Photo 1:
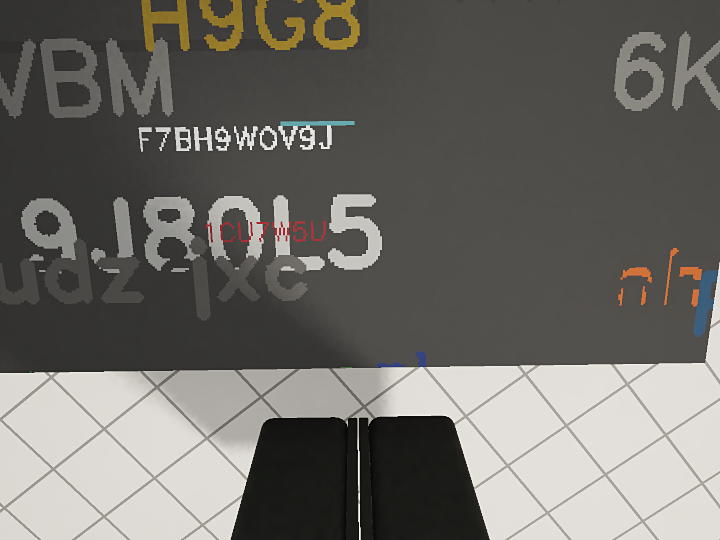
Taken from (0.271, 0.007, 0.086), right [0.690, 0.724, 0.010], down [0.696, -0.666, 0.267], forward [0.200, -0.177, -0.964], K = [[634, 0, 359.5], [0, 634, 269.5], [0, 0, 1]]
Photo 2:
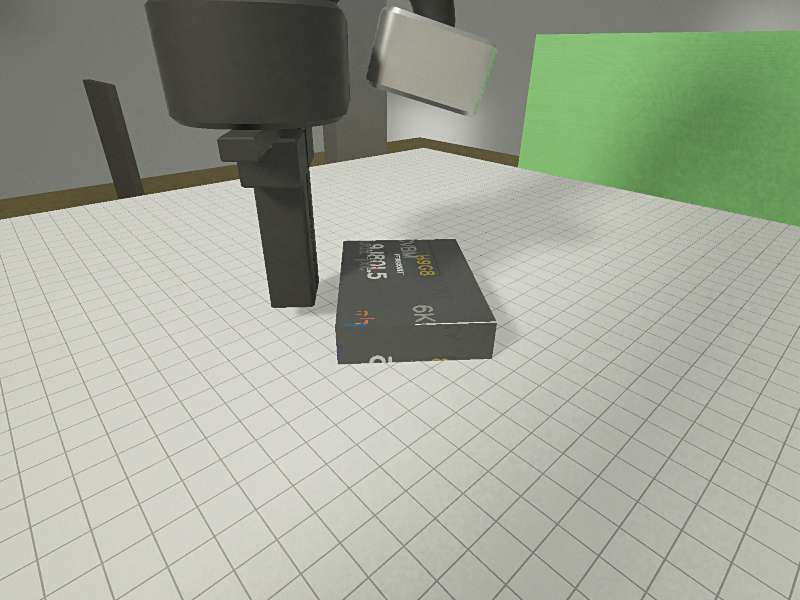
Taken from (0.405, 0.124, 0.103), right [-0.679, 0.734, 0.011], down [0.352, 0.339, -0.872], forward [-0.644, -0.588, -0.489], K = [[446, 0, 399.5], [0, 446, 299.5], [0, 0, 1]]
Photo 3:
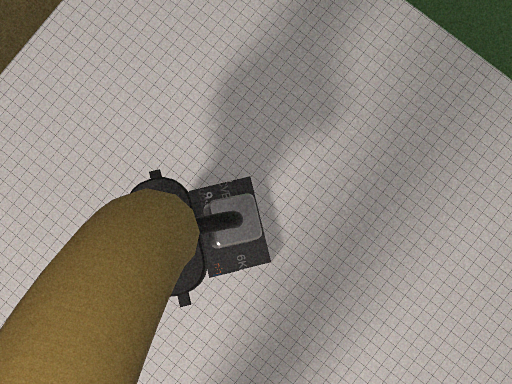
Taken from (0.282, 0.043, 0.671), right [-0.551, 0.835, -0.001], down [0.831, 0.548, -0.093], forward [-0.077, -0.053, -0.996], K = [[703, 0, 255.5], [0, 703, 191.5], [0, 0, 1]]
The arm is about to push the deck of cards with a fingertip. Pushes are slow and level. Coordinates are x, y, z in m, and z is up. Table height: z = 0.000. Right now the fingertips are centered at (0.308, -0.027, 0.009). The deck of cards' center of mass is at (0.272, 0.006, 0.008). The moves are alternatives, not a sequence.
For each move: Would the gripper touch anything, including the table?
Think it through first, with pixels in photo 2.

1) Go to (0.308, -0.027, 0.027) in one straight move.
Path of the gripper's tip: (296, 292) to (292, 255)
Height above the table: 0.009 m to 0.027 m
Nothing is in the way.
Answer: No.

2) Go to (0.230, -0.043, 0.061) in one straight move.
Path of the gripper's tip: (296, 292) to (393, 143)
Height above the table: 0.009 m to 0.061 m
Nothing is in the way.
Answer: No.
